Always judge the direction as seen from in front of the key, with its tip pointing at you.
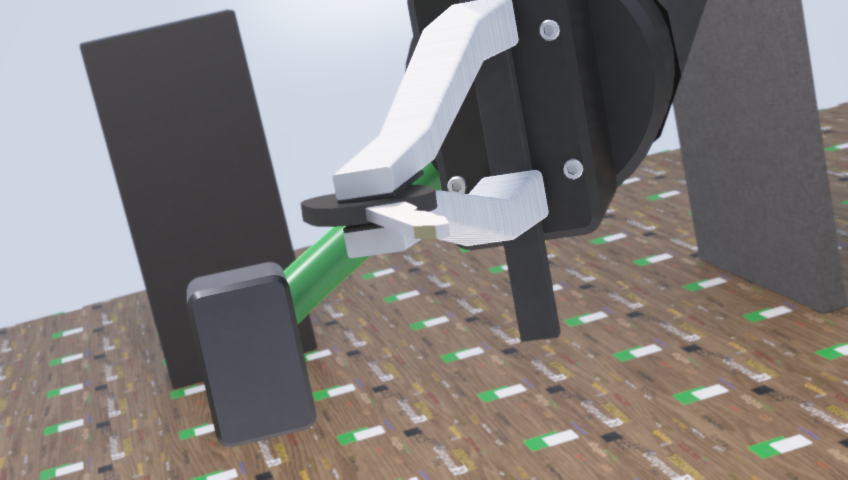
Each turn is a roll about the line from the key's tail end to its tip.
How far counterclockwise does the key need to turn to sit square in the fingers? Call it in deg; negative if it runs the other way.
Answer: 4
